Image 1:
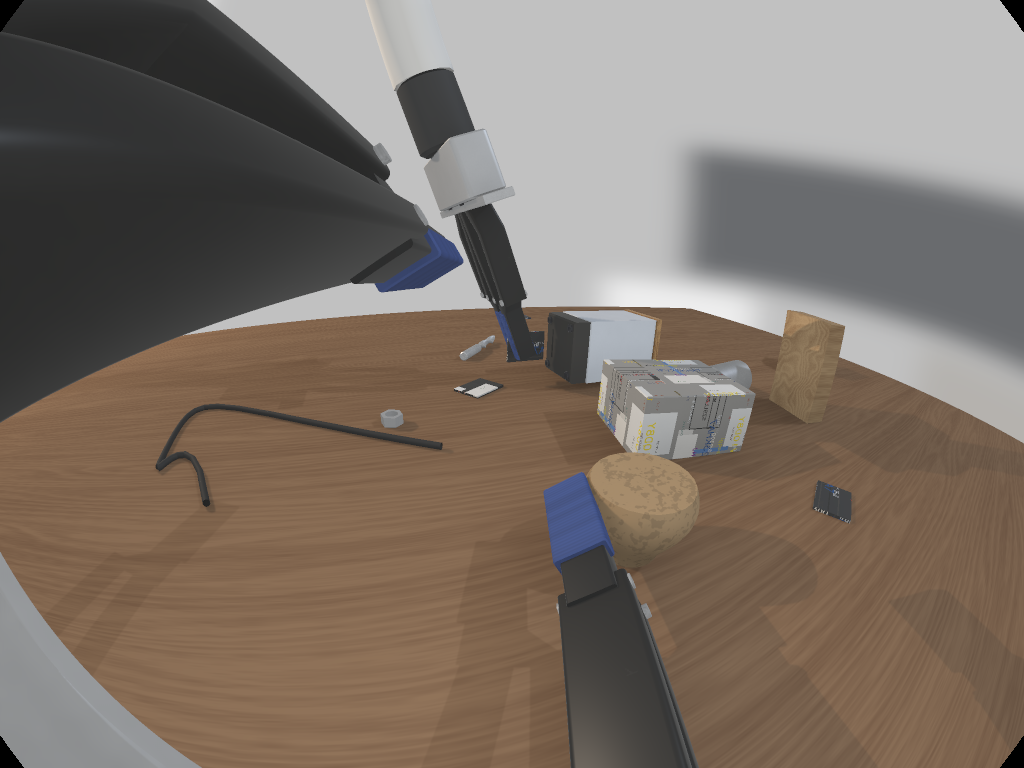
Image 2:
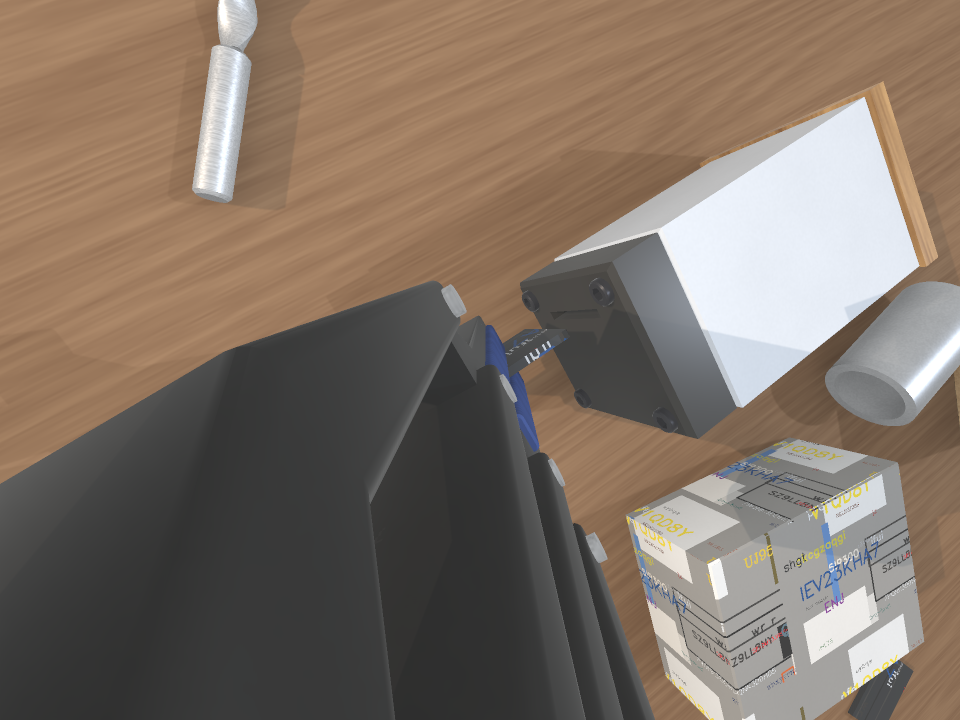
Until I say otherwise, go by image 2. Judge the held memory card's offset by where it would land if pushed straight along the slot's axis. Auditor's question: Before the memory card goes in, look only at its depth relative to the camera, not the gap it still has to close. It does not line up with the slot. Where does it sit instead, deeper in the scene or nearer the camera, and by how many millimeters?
Deeper in the scene, 1.0 mm
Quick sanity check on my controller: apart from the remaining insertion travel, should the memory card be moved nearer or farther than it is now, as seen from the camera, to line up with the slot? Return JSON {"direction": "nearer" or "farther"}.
{"direction": "nearer"}
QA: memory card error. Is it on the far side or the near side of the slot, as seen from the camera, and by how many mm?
Far side, 1.0 mm
